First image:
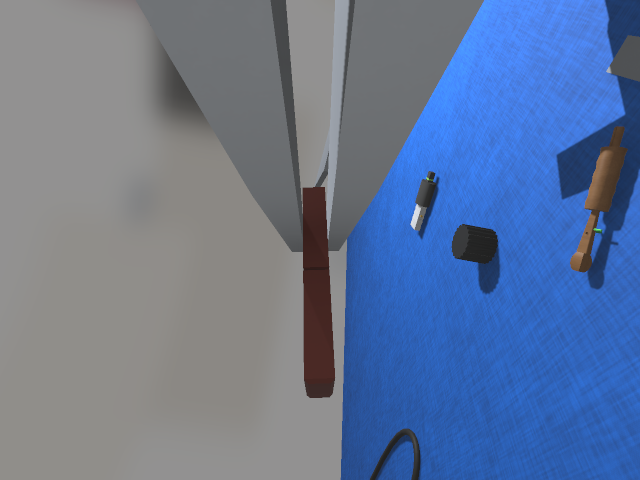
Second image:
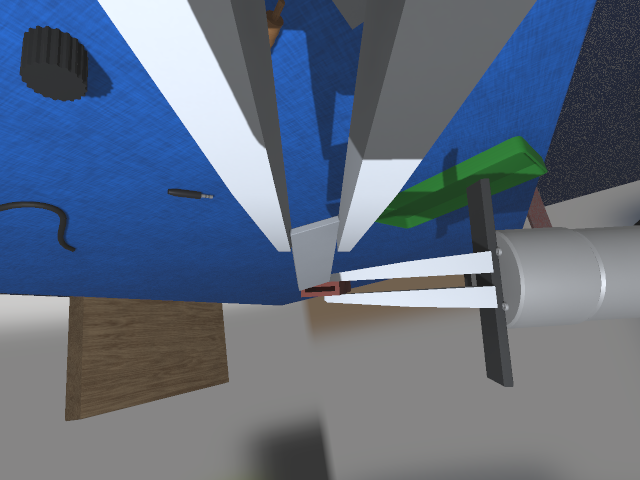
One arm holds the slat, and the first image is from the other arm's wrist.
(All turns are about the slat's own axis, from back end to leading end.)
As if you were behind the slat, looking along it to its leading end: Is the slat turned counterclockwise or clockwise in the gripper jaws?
counterclockwise
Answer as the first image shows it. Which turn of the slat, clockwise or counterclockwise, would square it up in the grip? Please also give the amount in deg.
18 deg counterclockwise
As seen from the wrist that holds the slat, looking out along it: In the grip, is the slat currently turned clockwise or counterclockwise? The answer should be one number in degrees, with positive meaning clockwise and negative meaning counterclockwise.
-18
